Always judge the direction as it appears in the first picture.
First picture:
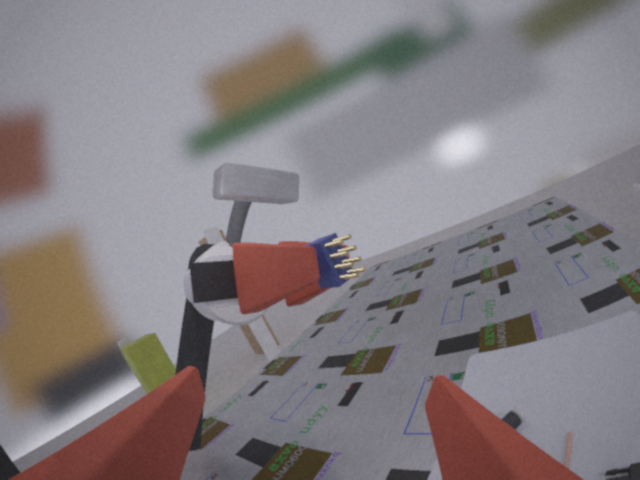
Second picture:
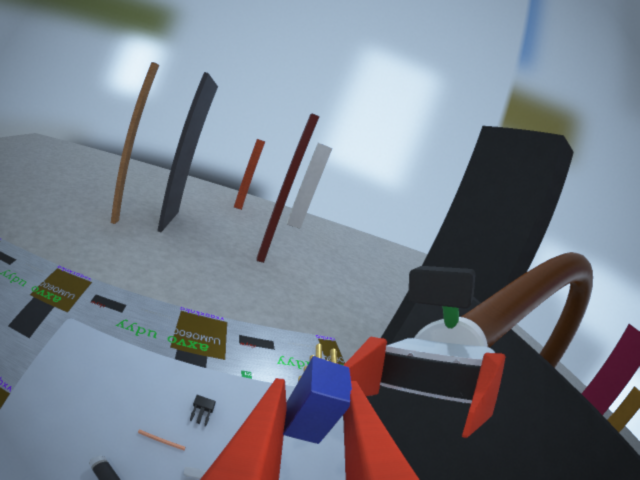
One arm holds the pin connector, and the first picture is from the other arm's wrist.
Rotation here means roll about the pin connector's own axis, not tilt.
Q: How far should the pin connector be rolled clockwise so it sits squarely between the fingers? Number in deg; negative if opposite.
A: 22
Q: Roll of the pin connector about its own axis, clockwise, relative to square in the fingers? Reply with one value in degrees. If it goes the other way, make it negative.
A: -22
